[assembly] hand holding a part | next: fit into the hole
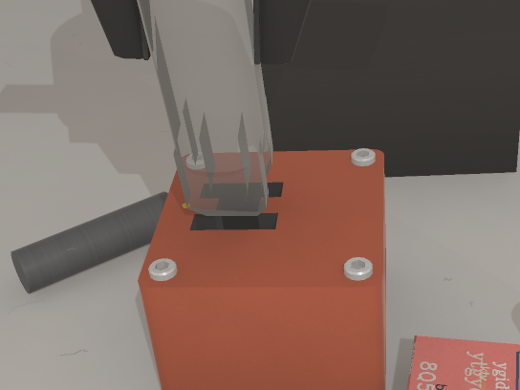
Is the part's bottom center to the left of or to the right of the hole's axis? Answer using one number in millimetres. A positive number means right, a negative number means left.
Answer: -0.5
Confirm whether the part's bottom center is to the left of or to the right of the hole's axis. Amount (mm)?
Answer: 0.5 mm left
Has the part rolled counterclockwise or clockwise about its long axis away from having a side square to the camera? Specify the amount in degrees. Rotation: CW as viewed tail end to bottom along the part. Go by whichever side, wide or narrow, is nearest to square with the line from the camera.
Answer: 15 degrees clockwise
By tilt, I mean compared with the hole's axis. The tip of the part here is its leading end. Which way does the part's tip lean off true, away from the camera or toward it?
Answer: Away
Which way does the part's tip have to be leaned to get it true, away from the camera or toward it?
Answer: Toward
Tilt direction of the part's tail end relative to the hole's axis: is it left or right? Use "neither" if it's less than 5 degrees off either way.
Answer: neither
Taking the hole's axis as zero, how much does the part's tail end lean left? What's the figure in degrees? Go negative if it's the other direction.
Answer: 2
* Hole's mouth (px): (238, 205)
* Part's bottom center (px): (234, 197)
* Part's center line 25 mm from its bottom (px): (220, 124)
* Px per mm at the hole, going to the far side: 2.2
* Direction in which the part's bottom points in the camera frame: [0.11, 0.64, 0.76]
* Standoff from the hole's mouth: 2.2 mm
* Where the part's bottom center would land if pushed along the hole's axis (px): (235, 204)
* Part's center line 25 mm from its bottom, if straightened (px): (223, 109)
